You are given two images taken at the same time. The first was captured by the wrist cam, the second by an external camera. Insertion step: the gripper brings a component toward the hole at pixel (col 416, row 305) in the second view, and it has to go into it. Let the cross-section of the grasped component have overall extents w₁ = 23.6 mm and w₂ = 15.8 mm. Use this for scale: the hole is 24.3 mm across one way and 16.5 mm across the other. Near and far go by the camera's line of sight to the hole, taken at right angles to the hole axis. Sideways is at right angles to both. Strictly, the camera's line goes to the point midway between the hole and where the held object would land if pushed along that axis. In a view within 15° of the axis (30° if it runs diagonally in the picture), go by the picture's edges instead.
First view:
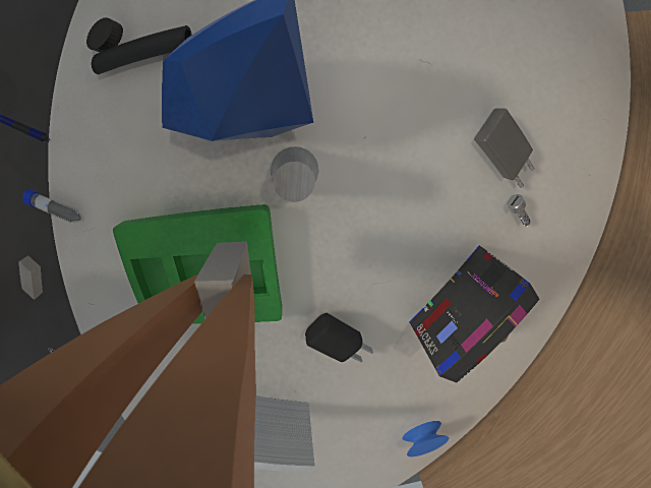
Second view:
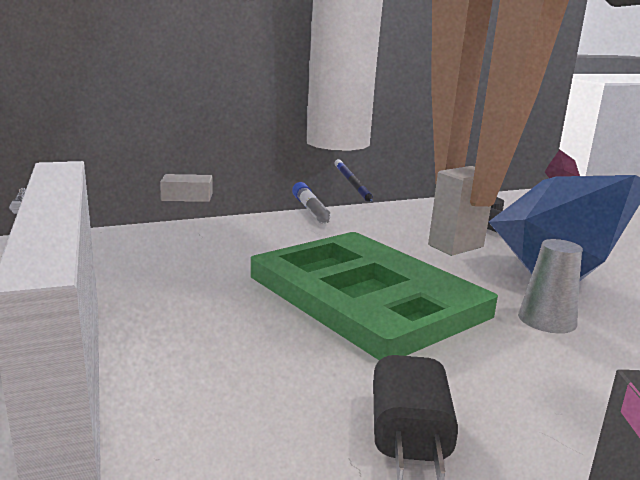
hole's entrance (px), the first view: x=251, y=279
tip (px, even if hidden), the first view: x=235, y=262
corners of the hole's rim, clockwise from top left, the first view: x=236, y=263, x=261, y=262, x=266, y=294, x=243, y=295
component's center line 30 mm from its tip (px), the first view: x=223, y=294
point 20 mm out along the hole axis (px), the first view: x=247, y=297
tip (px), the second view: x=455, y=247
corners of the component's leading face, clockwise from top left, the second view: x=430, y=246, x=459, y=238, x=480, y=247, x=451, y=256
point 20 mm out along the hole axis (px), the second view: x=421, y=268
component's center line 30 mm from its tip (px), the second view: x=464, y=189
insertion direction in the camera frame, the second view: [-0.04, 0.93, 0.36]
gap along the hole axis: 2.54 cm
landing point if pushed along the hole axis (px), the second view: x=449, y=292
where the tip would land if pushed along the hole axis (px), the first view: x=243, y=243

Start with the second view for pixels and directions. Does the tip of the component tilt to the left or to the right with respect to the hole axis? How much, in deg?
left, 1.1°

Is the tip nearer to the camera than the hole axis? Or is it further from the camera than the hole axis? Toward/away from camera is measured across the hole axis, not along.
further

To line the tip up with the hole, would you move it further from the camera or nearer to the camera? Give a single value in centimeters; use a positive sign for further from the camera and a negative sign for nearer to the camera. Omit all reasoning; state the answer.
-2.09
